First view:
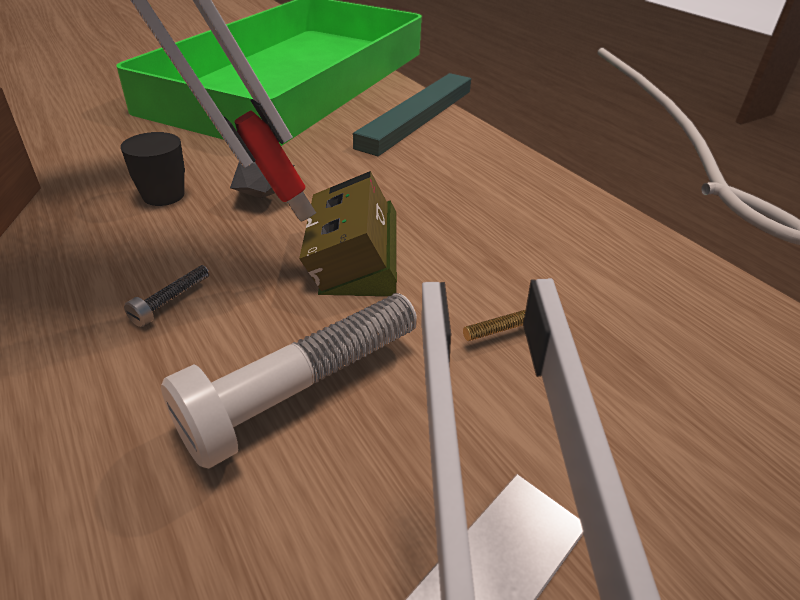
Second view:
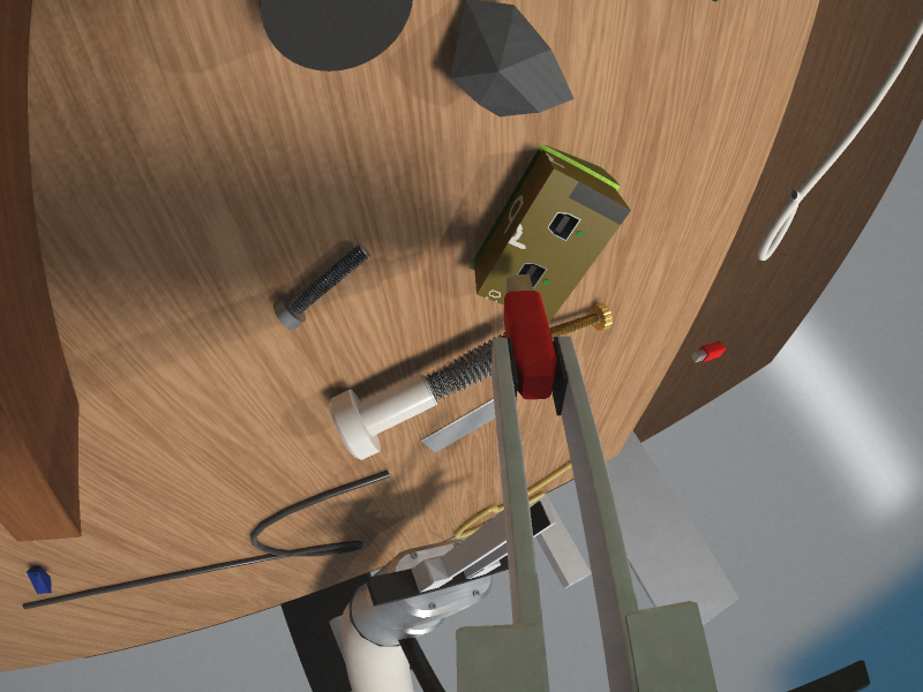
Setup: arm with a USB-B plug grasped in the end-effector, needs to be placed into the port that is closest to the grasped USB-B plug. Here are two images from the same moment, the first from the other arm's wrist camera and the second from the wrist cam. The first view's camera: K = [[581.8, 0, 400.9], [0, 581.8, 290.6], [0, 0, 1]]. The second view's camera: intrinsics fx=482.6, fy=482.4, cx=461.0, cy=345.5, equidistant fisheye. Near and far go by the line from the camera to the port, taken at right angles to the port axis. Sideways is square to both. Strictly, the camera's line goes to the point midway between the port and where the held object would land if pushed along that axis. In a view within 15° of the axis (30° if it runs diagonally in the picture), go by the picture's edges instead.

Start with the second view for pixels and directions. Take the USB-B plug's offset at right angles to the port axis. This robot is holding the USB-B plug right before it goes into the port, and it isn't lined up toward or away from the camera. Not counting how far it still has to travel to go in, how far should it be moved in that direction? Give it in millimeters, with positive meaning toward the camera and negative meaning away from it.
-3.7 mm

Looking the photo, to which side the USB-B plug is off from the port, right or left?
Left

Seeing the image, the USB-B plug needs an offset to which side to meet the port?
The right

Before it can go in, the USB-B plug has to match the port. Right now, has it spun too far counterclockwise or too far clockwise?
counterclockwise

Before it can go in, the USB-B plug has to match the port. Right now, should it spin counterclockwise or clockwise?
clockwise

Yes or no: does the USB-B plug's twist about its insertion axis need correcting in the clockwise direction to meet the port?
Yes
